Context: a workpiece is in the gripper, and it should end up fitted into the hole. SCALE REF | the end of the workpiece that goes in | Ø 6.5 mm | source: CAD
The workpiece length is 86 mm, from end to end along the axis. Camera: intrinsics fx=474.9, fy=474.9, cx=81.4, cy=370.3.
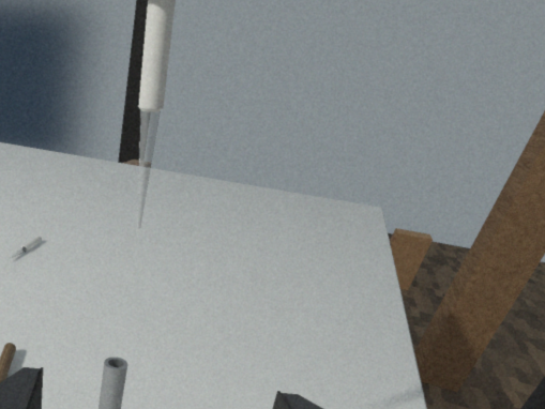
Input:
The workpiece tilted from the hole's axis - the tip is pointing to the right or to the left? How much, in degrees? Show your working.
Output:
Tip at (138, 228)
50 mm back along its center line: (154, 75)
If it were straight, that would be at (161, 75)
The difference has a component of 6.7 px to the left
At about 3.09 px/mm, that's 6.7 / 3.09 = 2.2 mm
Its back end leans asin(2.2 / 50) = 3° that way, so its tip points to the right
Answer: 3° right
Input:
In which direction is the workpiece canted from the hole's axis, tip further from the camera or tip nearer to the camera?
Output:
Further
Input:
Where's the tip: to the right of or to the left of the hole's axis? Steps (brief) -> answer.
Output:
Tip at (138, 228), hole at (116, 363)
Gap along the axis ≈ 60.8 mm
Pushed straight in, it lands at (119, 361)
Its miss has a component of 3.2 px to the right
Scale that way ≈ 2.22 px/mm
Offset = 3.2 / 2.22 = 1.4 mm
Answer: Right
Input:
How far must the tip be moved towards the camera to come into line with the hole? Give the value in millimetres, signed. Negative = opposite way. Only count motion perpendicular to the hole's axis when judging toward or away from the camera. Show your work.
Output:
Tip at (138, 228), hole at (116, 363)
Gap along the axis ≈ 60.8 mm
Pushed straight in, it lands at (119, 361)
Its miss has a component of 1.9 px further from the camera
Scale that way ≈ 1.16 px/mm
Offset = 1.9 / 1.16 = 1.6 mm
Answer: 1.6
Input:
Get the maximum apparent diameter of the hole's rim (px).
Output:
16
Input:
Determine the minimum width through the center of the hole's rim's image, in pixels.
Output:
8
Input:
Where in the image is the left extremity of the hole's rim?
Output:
(108, 362)
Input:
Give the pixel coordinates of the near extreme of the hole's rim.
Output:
(115, 367)
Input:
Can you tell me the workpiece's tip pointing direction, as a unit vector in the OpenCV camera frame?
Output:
[-0.03, 0.82, 0.57]
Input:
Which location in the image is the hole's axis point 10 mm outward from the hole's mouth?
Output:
(118, 344)
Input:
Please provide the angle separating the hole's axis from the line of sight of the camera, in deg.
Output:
58
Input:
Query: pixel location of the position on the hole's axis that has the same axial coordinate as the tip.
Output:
(134, 228)
